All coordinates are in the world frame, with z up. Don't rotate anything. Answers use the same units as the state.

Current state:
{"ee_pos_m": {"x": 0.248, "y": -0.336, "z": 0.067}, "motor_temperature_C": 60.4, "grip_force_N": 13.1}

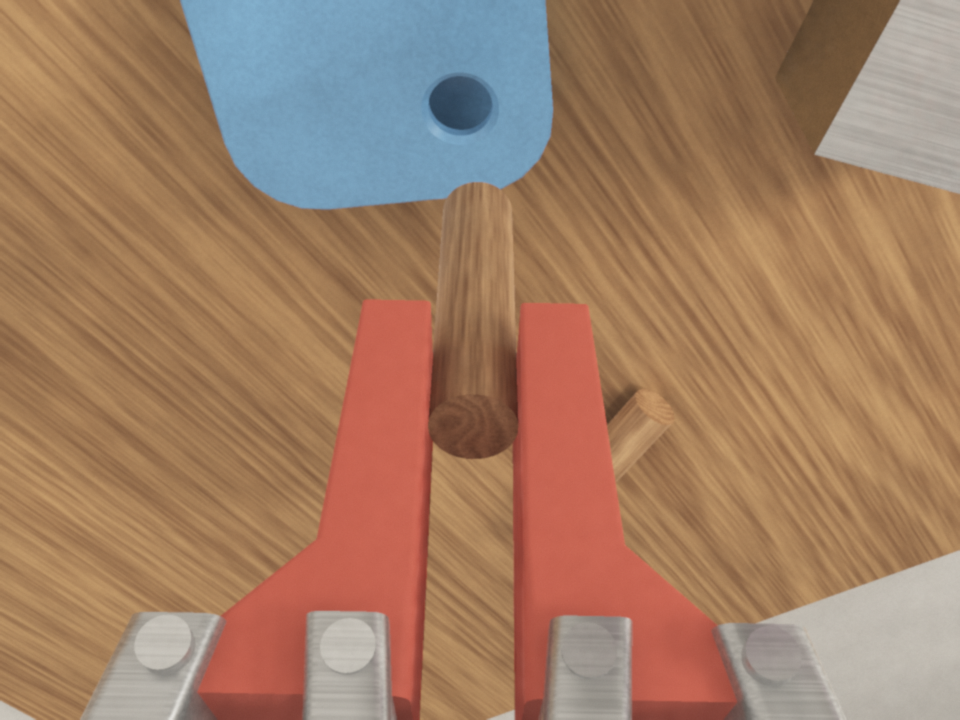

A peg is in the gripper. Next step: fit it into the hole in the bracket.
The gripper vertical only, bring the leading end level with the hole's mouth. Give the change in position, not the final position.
{"x": 0.000, "y": 0.000, "z": -0.022}
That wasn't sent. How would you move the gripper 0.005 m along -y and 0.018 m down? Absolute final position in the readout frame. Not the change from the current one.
{"x": 0.248, "y": -0.341, "z": 0.049}
